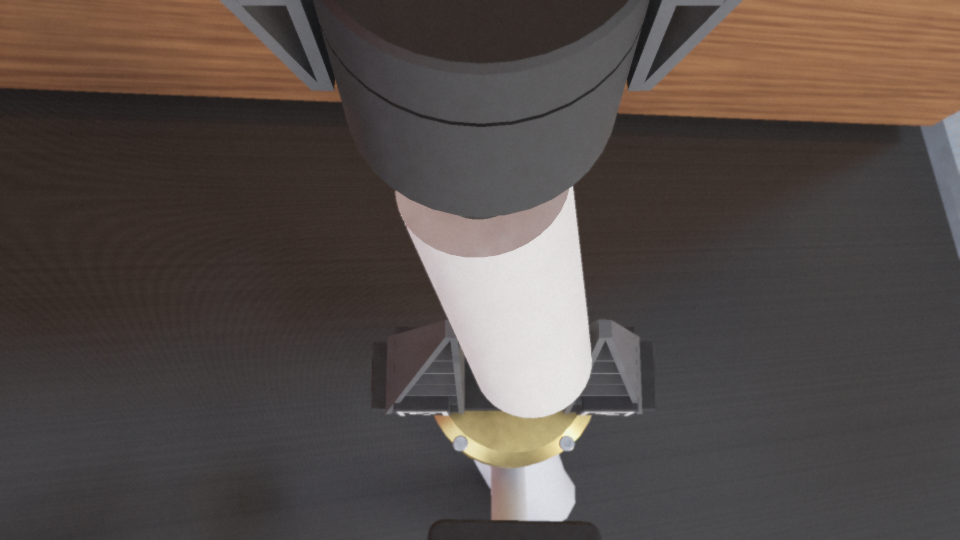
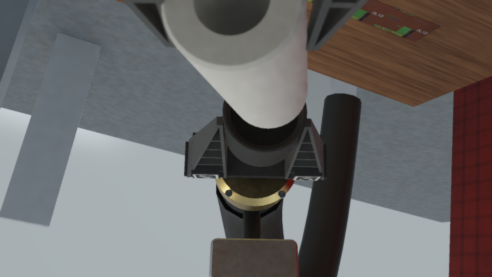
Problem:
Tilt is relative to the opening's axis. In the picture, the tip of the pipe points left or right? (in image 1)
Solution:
left

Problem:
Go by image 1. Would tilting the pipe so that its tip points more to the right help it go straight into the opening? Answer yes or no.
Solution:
yes

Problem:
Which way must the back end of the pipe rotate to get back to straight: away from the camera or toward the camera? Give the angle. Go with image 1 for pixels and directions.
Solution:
Away from the camera, 7°
